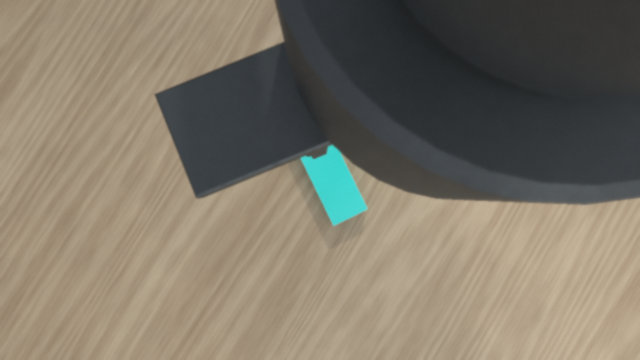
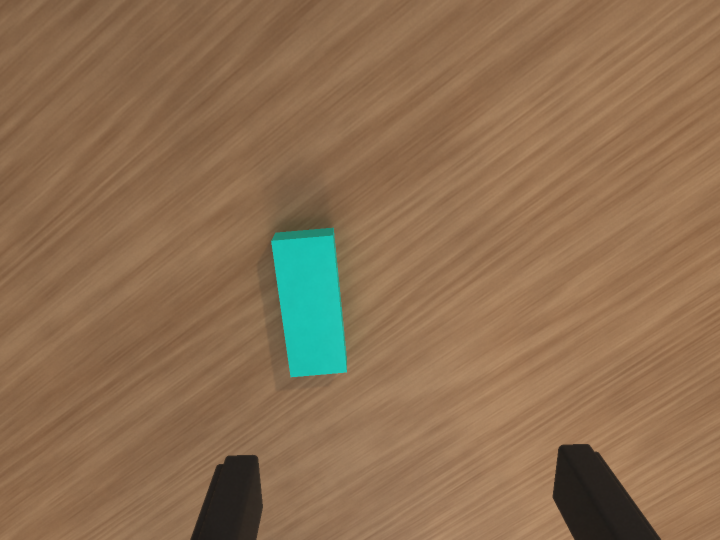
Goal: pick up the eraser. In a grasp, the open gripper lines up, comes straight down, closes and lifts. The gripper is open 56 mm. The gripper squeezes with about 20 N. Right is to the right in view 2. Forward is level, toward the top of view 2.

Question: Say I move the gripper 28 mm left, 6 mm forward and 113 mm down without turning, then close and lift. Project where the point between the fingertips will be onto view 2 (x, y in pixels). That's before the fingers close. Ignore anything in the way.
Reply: (304, 264)

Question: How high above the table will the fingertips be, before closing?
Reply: 8 mm

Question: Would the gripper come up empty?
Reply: No.
